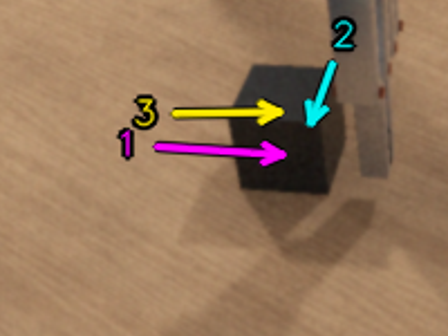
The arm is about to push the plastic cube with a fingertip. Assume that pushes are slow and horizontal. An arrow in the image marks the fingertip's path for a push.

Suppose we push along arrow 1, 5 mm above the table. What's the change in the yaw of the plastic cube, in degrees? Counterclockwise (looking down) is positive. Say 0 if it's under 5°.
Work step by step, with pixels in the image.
The push goes from (157, 146) to (281, 154).
In the image, it goes mostly right.
The center of mass is at (290, 128). Projected to the push's height, it's at (293, 154).
The push's line passes through the center of mass.
Pushing right, through the center of mass, slides it with almost no turn.
Answer: 0
